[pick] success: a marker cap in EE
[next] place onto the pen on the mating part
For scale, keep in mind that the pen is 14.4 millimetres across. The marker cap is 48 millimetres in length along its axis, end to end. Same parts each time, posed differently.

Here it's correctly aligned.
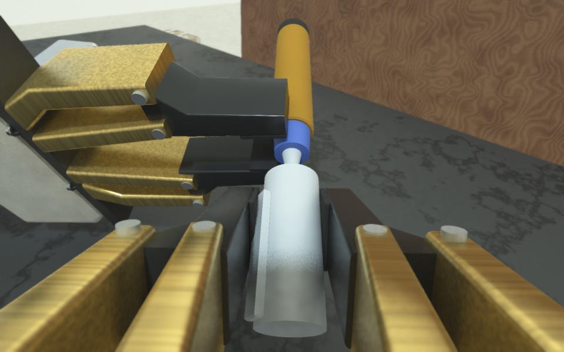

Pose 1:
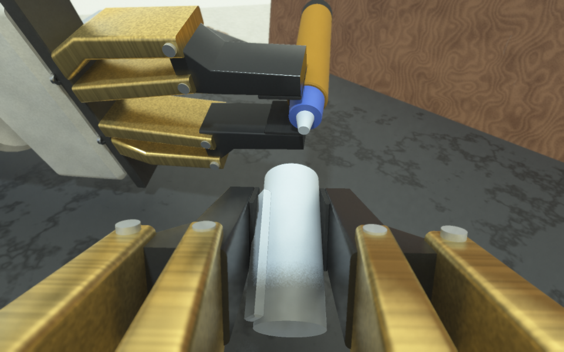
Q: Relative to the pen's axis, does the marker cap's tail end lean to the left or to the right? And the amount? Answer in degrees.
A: right, 5 degrees
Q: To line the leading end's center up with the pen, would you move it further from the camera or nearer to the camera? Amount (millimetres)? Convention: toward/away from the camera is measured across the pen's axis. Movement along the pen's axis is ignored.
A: nearer, 4.2 mm
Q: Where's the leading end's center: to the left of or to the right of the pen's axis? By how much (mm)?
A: left, 2.2 mm
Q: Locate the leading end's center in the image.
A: (291, 180)

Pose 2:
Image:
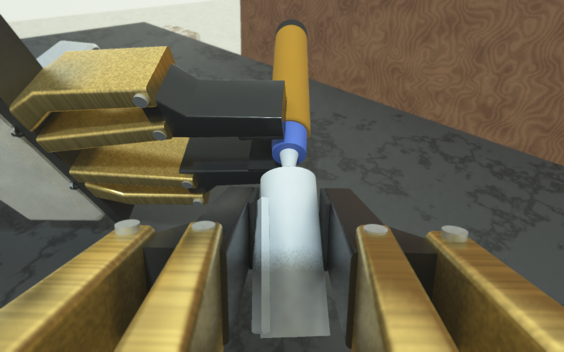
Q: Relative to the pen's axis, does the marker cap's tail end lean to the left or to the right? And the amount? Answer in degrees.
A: right, 3 degrees
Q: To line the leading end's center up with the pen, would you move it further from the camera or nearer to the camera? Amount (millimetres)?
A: further, 4.6 mm
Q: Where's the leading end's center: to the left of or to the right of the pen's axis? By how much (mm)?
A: left, 0.2 mm
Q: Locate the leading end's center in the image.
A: (288, 179)

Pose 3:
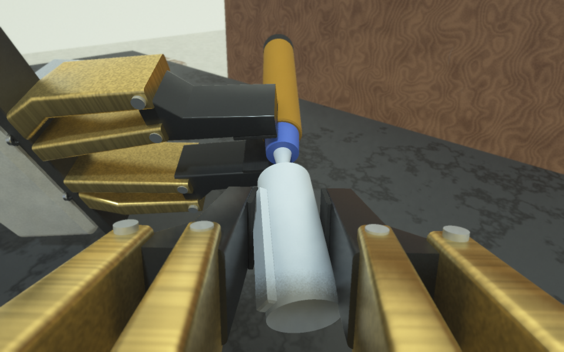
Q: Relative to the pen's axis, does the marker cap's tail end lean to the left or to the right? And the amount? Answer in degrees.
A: right, 4 degrees
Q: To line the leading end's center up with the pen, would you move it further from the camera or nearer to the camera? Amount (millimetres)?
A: further, 2.1 mm
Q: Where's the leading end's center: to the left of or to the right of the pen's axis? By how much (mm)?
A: right, 0.1 mm
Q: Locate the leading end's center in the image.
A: (283, 181)

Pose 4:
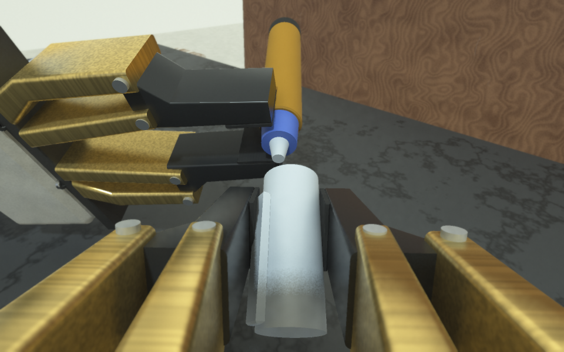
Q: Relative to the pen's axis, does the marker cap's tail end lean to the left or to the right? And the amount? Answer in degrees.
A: right, 1 degree
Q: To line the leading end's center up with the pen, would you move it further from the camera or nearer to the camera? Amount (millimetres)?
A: nearer, 4.1 mm
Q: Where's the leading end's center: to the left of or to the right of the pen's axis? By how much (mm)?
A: right, 4.6 mm
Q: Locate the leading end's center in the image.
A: (291, 179)

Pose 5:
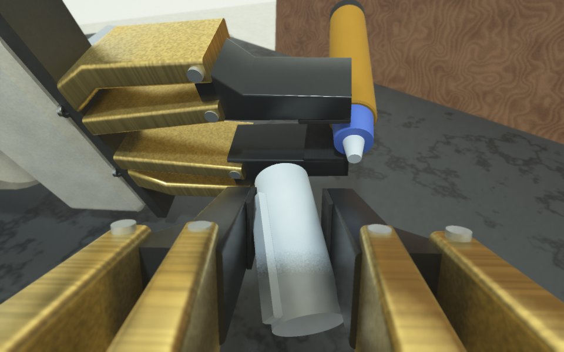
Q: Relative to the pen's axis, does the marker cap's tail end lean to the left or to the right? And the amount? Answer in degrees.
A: right, 14 degrees
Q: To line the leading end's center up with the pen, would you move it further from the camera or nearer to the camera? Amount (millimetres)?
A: nearer, 10.3 mm
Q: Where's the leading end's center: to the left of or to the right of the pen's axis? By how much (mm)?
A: left, 23.9 mm
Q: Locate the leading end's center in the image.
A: (281, 180)
